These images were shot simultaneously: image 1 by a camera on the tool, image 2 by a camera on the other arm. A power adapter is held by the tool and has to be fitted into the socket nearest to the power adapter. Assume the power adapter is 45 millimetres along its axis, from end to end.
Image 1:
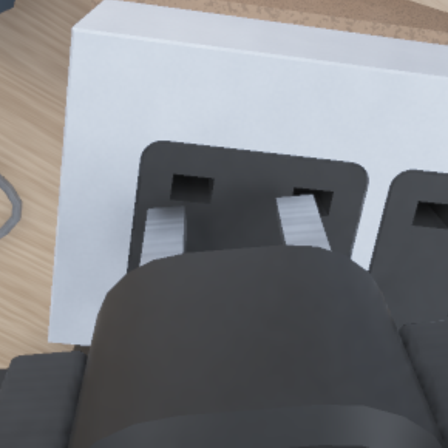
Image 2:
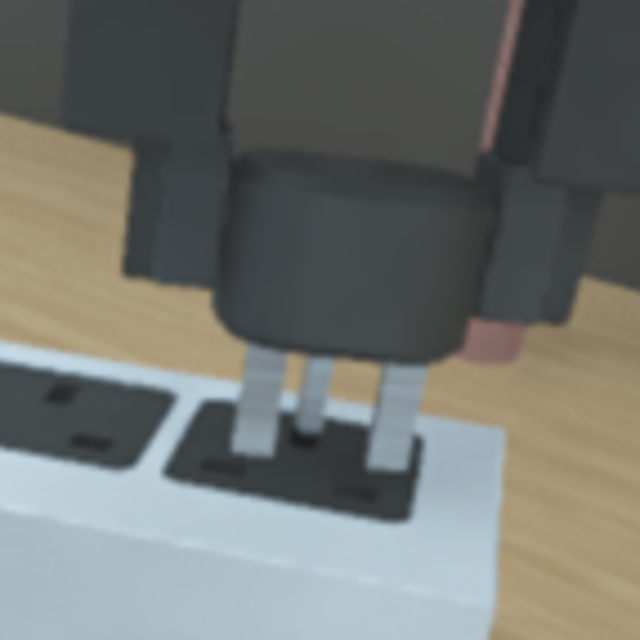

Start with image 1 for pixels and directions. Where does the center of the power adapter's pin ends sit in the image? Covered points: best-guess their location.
(234, 252)

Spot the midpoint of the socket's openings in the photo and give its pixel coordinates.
(243, 241)

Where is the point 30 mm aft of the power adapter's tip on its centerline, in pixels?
(248, 413)

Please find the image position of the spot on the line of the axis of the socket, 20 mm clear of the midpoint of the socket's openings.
(257, 316)

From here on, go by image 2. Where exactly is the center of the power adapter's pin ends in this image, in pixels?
(311, 440)

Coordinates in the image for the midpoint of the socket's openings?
(297, 455)

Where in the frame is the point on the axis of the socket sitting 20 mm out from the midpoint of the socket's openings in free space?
(314, 347)

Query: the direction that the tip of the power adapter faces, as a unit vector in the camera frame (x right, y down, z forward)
[-0.10, 0.90, 0.42]

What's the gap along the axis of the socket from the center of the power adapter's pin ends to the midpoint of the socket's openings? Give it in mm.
2.9 mm

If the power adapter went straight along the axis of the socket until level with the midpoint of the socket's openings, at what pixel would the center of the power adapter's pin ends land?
(309, 455)

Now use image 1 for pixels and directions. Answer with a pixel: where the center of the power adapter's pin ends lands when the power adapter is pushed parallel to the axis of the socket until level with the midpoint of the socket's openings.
(233, 243)

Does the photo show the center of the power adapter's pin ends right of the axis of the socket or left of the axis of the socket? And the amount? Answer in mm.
left, 2.0 mm

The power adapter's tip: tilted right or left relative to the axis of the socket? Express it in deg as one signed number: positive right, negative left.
3

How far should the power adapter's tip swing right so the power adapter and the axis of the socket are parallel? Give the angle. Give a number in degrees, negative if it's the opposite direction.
-3

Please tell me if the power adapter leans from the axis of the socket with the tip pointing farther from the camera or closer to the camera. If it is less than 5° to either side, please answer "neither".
closer

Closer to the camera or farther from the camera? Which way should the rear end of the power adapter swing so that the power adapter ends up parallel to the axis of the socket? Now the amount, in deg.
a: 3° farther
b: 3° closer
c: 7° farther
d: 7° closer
d

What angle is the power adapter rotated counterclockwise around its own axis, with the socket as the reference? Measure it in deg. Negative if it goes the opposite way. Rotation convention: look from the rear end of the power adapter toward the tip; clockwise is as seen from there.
13

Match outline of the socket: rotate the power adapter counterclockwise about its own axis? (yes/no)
no

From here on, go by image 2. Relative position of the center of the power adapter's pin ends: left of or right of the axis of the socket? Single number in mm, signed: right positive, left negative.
1.9
